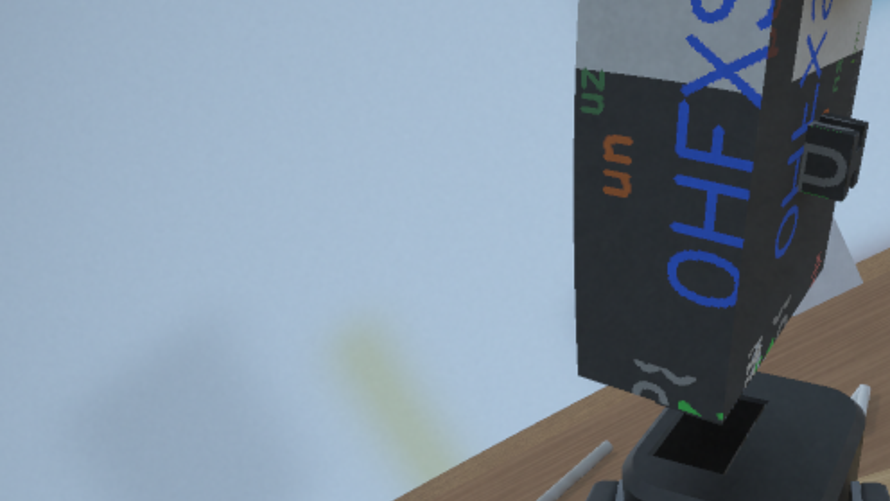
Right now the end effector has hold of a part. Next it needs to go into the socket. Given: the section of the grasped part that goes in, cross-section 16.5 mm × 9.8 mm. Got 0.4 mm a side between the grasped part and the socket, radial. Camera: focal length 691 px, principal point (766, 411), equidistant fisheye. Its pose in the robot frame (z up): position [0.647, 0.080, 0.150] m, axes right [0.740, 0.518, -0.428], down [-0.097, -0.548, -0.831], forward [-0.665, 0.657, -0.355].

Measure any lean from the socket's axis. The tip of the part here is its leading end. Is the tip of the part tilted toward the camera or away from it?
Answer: away
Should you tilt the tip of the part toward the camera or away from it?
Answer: toward
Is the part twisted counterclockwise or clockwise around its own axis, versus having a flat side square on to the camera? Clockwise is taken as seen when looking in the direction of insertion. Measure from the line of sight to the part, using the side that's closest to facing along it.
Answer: clockwise
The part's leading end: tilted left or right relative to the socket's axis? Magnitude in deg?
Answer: left, 5 degrees
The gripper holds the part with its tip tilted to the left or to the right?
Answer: The tip is tilted to the left.
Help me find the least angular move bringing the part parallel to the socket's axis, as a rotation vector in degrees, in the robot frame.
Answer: [1, -6, 0]
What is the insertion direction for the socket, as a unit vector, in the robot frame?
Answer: [-0.50, -0.07, -0.87]
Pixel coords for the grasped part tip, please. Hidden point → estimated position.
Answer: (711, 382)
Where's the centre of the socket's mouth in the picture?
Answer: (711, 426)
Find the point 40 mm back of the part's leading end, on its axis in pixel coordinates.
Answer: (743, 93)
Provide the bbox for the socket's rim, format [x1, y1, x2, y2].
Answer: [652, 387, 764, 471]
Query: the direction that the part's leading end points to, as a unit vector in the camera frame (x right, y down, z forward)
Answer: [-0.13, 0.77, 0.62]
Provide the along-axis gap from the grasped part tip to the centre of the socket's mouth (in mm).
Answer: 7.7 mm
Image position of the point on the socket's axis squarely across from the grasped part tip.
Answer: (710, 382)
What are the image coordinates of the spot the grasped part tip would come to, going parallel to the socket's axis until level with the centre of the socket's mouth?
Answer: (712, 426)
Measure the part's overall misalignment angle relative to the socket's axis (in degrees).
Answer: 6 degrees
